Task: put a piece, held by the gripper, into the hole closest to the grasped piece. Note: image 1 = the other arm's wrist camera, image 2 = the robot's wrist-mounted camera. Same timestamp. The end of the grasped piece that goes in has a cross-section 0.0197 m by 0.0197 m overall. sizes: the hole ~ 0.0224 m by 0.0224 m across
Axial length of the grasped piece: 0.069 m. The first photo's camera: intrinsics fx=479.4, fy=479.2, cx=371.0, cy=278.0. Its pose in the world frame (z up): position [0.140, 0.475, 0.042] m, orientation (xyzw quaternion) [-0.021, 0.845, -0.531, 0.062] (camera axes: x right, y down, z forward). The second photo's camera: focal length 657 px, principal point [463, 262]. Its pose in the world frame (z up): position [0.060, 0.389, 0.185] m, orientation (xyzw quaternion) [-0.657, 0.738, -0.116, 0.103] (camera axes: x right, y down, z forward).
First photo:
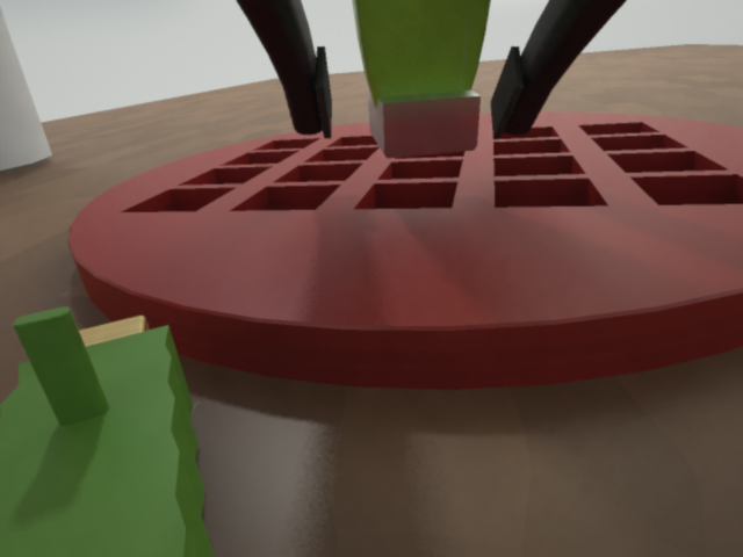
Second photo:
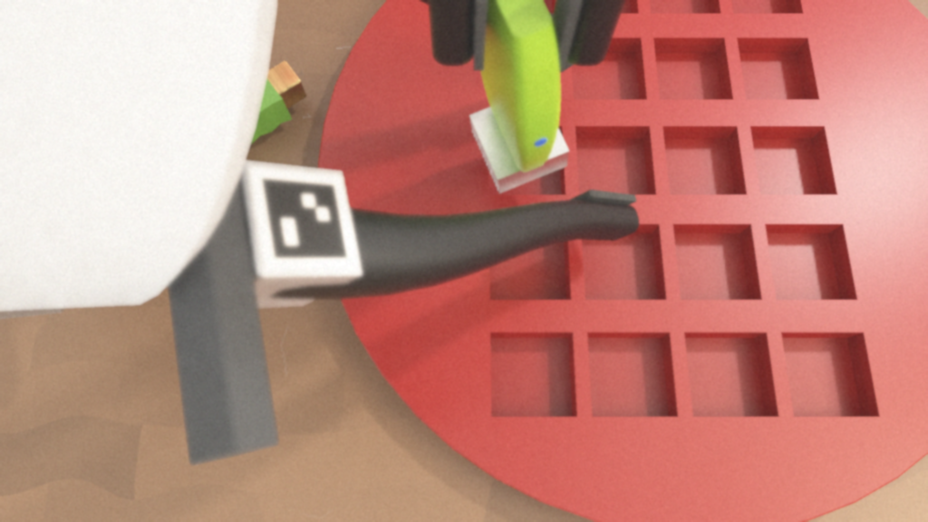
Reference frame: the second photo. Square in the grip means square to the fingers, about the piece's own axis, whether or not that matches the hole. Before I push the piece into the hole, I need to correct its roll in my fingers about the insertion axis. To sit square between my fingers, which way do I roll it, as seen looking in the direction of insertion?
Clockwise
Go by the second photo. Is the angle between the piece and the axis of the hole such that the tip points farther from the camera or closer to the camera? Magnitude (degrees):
Farther, 5 degrees
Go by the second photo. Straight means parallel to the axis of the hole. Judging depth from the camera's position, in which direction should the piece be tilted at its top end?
Away from the camera's position
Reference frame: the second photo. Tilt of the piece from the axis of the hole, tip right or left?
Right
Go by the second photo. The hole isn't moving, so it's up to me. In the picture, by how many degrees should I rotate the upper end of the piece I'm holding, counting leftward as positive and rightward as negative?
-5°
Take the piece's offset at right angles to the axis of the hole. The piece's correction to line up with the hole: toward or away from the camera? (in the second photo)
Away
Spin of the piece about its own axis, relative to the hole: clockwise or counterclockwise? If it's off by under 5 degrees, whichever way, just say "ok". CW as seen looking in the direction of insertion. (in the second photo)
Counterclockwise
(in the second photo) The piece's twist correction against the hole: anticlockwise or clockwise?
The twist correction is clockwise.
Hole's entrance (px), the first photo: [408, 194]
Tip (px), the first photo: [419, 142]
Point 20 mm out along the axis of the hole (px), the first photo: [404, 108]
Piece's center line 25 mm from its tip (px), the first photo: [420, 15]
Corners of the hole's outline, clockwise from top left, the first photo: [373, 183], [458, 181], [452, 208], [353, 209]
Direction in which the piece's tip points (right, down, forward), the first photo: [0.04, 0.85, 0.52]
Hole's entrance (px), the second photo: [526, 159]
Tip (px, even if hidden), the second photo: [519, 150]
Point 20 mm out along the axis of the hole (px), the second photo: [532, 125]
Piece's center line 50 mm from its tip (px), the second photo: [515, 48]
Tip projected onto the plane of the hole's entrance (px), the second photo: [515, 171]
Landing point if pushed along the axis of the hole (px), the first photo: [422, 198]
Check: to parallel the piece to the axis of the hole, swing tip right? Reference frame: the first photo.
Yes
